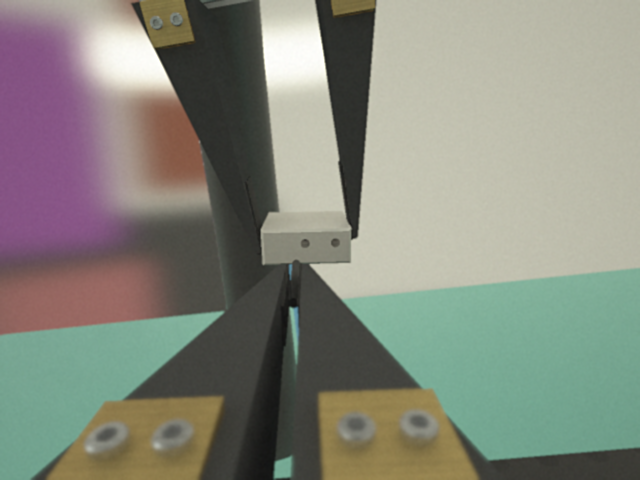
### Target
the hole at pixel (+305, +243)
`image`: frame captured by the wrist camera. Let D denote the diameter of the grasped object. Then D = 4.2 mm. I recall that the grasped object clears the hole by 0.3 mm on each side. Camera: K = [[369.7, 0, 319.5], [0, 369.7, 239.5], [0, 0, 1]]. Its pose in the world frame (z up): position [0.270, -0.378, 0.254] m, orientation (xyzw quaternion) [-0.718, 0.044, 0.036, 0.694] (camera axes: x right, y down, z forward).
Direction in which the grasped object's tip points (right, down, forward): [-0.04, -0.27, 0.96]
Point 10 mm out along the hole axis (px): [305, 249]
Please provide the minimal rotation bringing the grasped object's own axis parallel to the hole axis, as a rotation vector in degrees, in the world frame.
[0, 0, 0]
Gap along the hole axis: 8.0 mm
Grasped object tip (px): [296, 263]
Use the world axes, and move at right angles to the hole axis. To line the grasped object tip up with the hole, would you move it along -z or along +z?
+z
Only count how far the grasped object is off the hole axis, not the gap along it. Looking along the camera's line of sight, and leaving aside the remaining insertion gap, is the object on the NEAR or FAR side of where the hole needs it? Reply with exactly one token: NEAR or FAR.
FAR
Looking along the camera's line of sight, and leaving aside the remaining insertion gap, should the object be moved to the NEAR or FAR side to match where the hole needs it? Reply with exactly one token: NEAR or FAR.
NEAR
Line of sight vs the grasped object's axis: 19 degrees
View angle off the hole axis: 16 degrees
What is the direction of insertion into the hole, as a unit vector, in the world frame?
[0.00, 0.97, 0.24]
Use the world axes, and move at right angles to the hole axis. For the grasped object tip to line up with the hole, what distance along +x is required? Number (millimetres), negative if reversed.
5.2
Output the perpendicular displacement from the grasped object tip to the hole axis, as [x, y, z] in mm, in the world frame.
[5.2, -1.8, 7.2]
